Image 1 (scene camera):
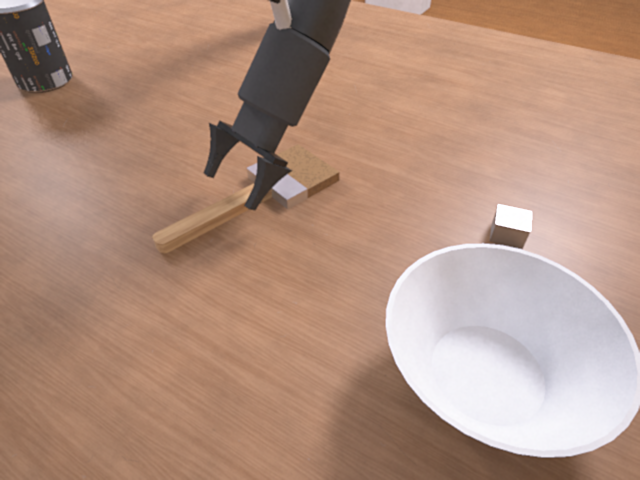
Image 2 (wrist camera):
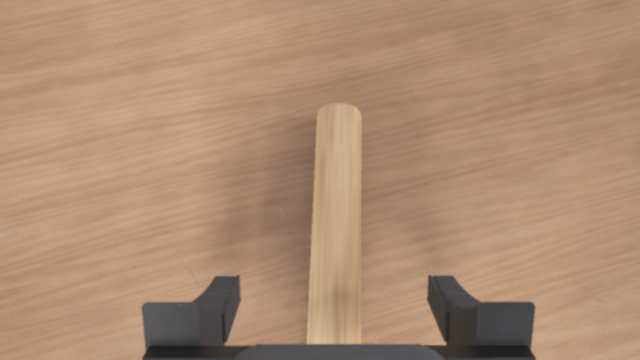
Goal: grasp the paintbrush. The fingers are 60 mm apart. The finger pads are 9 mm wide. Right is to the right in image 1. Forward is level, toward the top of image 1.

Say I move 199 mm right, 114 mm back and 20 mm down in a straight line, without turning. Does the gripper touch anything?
Yes
